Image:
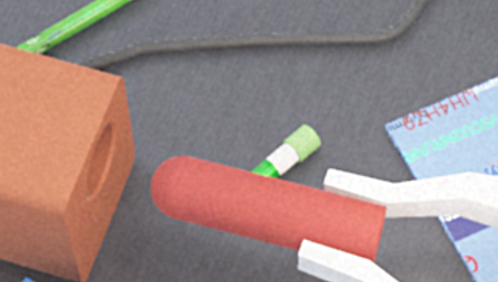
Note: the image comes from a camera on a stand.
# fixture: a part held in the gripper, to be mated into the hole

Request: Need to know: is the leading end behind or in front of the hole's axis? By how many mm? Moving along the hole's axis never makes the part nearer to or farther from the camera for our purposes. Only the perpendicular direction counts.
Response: Can't tell exactly from this view: probably between 4 mm in front and 7 mm behind. A closer look or another angle would help.

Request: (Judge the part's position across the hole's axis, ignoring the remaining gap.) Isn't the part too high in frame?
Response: No

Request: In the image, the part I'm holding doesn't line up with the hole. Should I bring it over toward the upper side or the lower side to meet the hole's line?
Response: upper

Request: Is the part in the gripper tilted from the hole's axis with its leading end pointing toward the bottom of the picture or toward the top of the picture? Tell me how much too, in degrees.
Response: 2° down

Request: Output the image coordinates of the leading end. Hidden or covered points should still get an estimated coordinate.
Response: [152, 180]

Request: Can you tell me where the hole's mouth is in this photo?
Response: [101, 160]

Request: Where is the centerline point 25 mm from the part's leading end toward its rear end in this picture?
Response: [212, 195]

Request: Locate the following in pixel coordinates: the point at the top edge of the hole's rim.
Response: [112, 124]

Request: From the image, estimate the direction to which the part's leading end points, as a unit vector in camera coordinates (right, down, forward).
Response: [-0.96, -0.23, 0.15]

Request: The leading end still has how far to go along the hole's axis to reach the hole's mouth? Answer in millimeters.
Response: 22 mm

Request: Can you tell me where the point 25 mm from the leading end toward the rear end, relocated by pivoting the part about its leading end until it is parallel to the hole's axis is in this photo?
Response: [212, 197]

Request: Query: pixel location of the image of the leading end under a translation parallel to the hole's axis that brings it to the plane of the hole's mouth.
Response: [101, 165]
